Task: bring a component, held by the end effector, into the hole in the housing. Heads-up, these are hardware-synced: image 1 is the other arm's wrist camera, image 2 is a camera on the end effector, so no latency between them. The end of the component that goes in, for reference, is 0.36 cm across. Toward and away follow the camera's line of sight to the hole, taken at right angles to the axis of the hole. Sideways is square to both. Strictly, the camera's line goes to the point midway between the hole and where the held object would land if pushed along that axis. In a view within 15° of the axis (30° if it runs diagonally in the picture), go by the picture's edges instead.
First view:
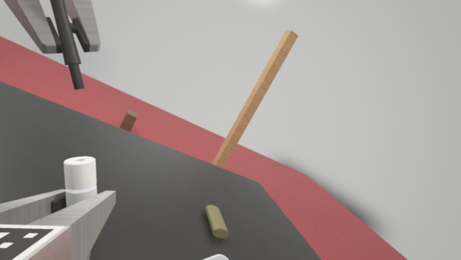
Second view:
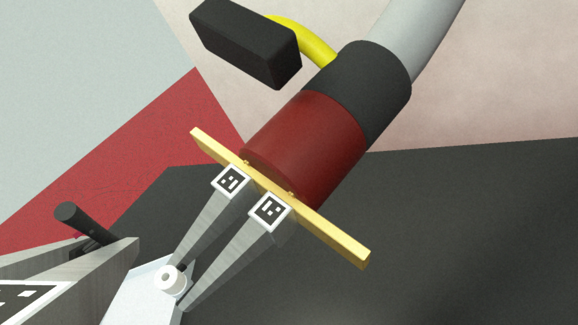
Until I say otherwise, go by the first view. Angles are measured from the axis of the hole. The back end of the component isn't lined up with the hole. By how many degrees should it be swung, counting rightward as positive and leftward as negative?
+10°
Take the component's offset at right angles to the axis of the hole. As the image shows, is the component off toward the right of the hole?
Yes
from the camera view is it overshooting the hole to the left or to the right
to the right
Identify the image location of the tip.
[79, 89]
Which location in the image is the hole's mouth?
[79, 159]
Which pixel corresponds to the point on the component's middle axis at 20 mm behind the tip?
[66, 36]
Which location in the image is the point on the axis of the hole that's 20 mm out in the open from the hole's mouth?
[77, 110]
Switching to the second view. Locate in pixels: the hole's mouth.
[165, 276]
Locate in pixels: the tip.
[131, 255]
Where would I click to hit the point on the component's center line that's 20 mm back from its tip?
[109, 240]
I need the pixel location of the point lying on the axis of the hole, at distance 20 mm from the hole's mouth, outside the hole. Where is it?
[144, 262]
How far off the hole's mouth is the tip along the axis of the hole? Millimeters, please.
29 mm
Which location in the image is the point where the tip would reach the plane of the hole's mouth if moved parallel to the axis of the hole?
[162, 276]
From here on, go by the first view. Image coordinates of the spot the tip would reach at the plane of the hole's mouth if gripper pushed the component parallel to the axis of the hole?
[83, 159]
